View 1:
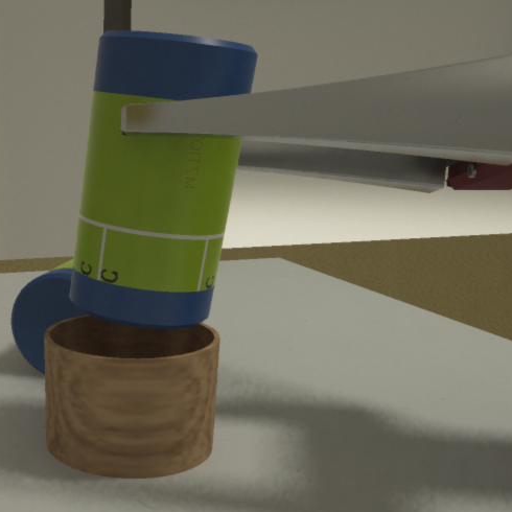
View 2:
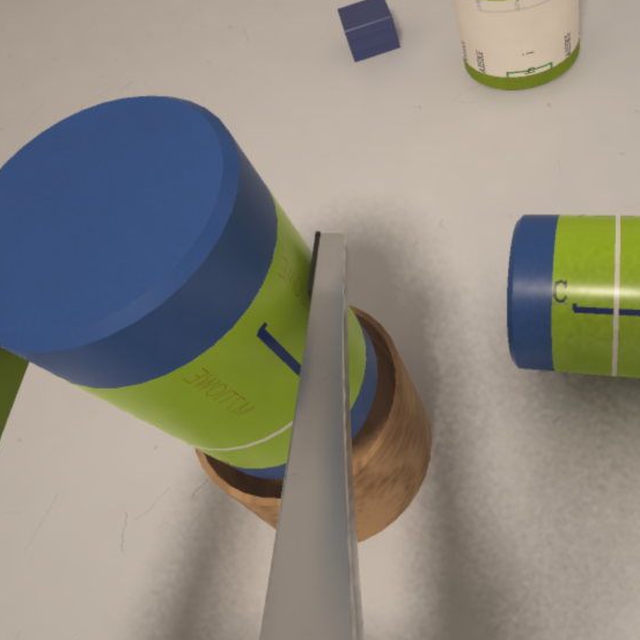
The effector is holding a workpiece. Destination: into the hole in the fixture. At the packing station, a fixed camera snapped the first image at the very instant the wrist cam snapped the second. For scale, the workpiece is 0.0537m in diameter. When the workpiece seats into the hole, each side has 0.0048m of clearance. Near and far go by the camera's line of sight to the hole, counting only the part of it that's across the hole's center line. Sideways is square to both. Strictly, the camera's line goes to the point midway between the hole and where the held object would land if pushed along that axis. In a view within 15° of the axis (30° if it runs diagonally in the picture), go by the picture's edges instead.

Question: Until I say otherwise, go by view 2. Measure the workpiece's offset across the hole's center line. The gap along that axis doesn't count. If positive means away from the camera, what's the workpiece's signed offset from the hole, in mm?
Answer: -3.2 mm
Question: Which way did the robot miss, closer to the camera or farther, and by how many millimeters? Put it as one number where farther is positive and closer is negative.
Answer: -3.2 mm
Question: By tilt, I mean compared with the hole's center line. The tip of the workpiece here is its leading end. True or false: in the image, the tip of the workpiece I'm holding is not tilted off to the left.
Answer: True
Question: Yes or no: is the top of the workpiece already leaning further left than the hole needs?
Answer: yes
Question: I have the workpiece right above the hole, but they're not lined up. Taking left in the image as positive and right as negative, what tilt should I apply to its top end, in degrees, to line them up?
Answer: -4°
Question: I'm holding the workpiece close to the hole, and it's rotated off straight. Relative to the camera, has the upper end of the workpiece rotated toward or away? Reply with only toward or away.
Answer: toward
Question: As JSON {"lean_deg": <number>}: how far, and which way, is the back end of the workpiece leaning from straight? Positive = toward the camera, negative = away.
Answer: {"lean_deg": 5}
